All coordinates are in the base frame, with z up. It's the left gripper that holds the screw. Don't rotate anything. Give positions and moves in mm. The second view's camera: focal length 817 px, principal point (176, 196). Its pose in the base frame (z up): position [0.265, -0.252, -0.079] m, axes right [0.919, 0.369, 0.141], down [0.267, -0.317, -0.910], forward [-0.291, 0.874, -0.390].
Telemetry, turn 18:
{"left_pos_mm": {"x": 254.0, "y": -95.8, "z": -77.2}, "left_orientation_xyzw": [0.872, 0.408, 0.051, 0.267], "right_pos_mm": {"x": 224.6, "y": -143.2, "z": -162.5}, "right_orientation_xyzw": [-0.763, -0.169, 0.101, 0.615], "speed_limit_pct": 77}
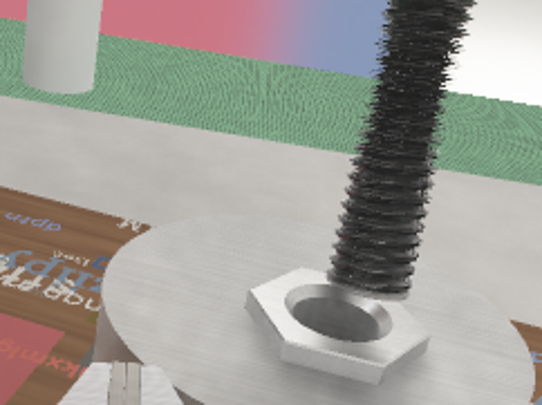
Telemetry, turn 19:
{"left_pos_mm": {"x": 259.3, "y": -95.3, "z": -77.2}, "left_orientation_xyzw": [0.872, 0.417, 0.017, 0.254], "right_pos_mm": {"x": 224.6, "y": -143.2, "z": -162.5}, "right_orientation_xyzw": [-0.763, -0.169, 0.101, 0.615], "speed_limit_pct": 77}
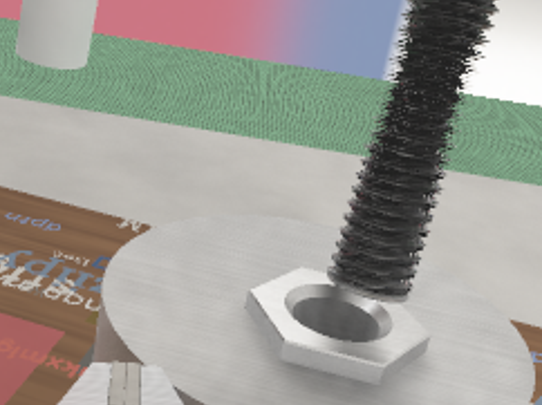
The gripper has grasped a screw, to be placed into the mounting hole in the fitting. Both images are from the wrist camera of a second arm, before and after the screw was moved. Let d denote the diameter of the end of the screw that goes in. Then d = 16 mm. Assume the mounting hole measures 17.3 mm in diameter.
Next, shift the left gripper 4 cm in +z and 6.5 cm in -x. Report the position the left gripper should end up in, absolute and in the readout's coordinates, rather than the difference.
{"x": 194.3, "y": -95.3, "z": -37.2}
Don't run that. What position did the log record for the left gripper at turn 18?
{"x": 254.0, "y": -95.8, "z": -77.2}
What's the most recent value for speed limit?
77%
